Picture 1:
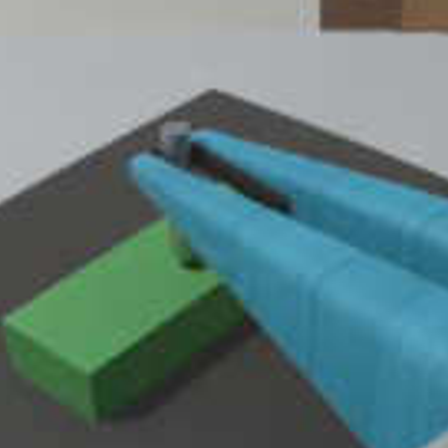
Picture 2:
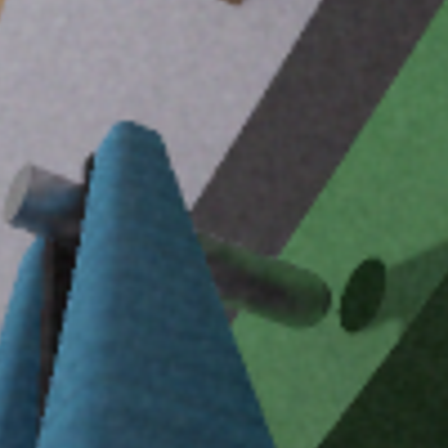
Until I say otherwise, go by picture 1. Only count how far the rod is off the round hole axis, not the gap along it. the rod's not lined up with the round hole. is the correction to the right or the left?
to the right
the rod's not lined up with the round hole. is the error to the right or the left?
to the left
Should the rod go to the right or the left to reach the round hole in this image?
The right
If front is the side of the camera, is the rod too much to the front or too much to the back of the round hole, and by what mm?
Too much to the front, 1.7 mm.
